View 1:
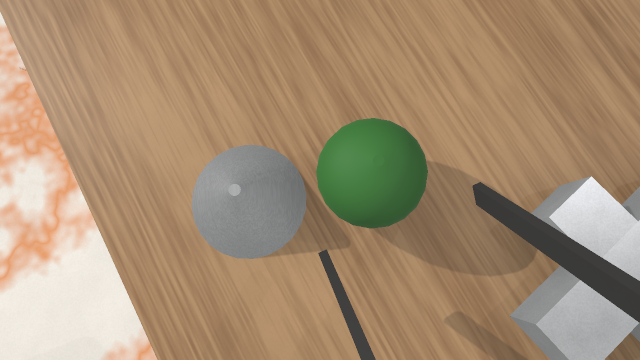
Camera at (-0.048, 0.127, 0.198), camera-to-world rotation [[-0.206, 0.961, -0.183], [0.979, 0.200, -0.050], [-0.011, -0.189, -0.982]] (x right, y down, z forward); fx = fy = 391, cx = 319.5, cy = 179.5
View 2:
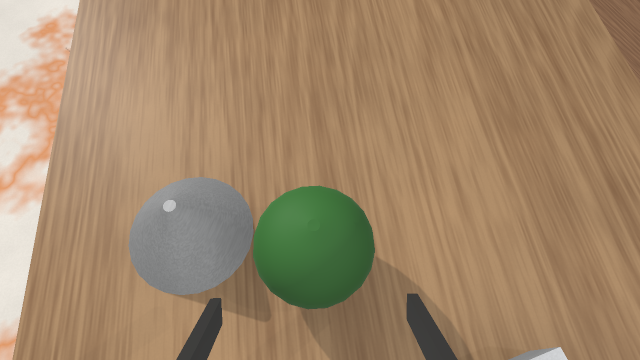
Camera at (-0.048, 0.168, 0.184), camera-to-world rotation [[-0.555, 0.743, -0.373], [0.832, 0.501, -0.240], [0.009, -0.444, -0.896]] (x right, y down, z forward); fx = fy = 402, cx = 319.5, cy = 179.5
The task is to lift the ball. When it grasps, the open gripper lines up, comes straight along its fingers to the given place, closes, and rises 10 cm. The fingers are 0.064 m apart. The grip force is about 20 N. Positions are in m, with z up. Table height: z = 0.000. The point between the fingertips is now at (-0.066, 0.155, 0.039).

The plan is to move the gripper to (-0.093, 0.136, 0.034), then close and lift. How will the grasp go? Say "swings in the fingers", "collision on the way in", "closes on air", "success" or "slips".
success
